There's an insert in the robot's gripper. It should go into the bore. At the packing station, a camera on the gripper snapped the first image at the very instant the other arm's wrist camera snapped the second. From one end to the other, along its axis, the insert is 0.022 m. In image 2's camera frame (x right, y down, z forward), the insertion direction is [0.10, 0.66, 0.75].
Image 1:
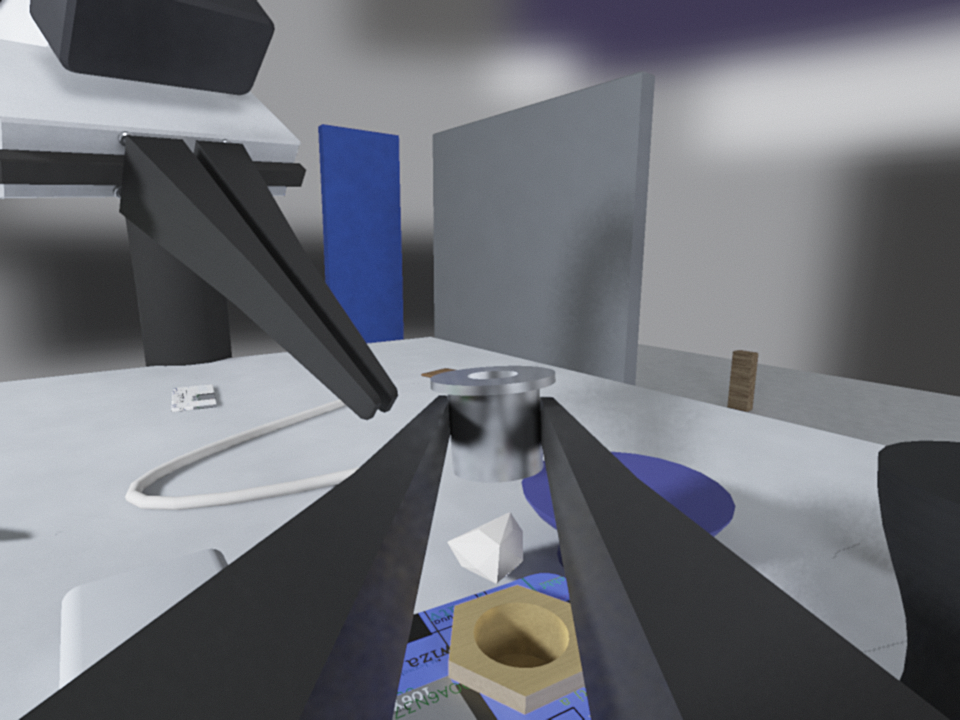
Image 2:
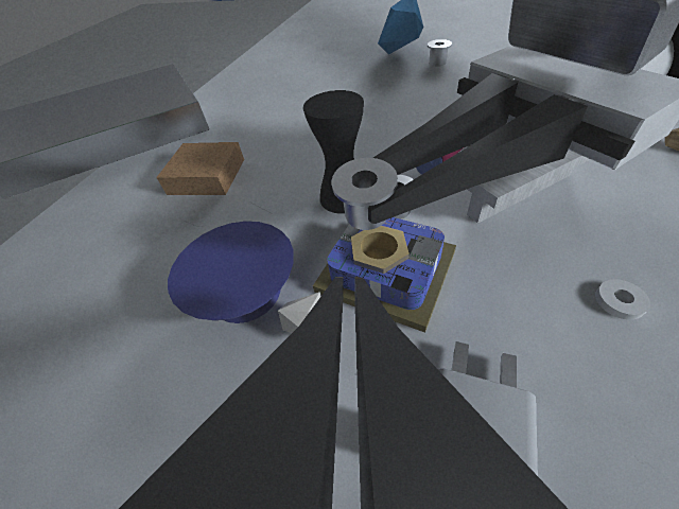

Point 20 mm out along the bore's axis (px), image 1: (522, 551)
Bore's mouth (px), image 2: (379, 245)
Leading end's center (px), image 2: (367, 213)
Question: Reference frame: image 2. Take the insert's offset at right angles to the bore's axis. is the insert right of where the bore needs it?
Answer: no
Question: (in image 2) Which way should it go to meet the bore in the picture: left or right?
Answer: Right
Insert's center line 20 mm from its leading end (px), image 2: (364, 182)
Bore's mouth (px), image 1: (520, 632)
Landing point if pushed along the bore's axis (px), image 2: (369, 259)
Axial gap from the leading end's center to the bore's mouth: 35.0 mm
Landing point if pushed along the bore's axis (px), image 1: (496, 601)
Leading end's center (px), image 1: (497, 466)
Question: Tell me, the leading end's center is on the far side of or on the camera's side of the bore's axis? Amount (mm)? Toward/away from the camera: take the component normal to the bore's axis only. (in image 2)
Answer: Camera's side, 11.0 mm
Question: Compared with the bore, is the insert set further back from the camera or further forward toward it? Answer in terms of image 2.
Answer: Further forward
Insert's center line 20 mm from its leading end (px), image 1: (492, 382)
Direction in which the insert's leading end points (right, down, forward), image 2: [0.12, 0.58, 0.81]
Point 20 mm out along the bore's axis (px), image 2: (378, 219)
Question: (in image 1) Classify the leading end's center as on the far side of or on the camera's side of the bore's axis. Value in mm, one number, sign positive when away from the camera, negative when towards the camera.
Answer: +10.9
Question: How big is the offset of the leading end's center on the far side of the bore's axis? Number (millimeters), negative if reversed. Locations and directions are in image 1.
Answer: +10.9
